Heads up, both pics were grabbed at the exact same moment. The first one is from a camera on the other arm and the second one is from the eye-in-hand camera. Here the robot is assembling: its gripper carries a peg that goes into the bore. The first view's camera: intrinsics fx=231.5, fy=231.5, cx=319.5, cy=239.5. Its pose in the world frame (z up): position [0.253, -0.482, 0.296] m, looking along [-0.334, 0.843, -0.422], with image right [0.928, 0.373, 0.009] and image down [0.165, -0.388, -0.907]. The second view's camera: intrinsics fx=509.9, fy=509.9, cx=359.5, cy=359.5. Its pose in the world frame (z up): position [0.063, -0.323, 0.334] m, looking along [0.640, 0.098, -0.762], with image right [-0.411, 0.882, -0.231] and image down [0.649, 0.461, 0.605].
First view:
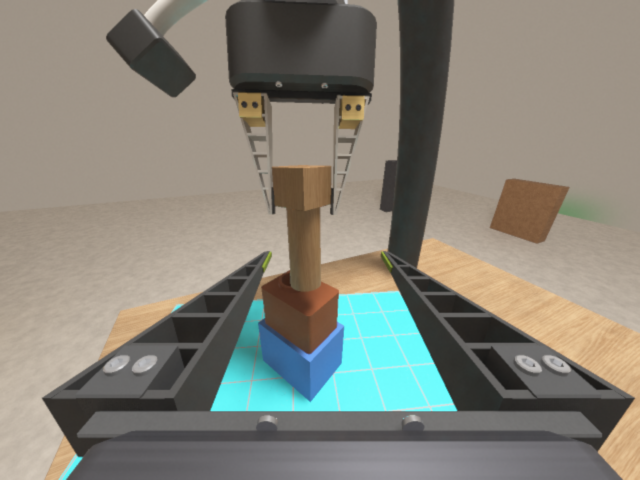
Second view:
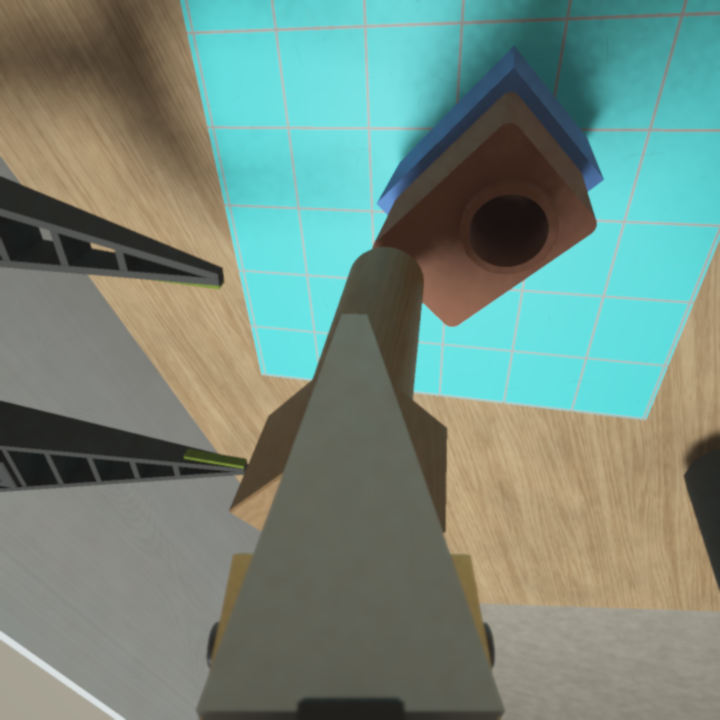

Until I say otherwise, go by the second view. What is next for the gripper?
Tilt the peg's back end 4.9° left, pivoting on its tip. Shift the peg 43 mm right and 19 mm towards the camera. Then push it straight in.
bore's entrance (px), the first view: (294, 278)
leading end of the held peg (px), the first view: (305, 283)
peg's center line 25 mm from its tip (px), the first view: (305, 260)
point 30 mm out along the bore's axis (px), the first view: (293, 257)
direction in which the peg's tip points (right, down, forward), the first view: [0.01, 0.94, 0.34]
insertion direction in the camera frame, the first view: [-0.01, 0.91, 0.42]
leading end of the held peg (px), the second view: (385, 282)
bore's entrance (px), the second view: (507, 232)
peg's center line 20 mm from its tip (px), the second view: (380, 308)
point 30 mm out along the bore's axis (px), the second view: (507, 267)
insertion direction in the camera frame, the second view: [0.23, -0.60, 0.76]
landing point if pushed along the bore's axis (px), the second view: (396, 254)
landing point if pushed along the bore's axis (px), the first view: (306, 302)
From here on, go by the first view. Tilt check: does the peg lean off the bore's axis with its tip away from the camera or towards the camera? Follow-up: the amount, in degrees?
5.1° towards
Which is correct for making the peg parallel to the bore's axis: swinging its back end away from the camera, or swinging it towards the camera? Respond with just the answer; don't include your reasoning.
towards
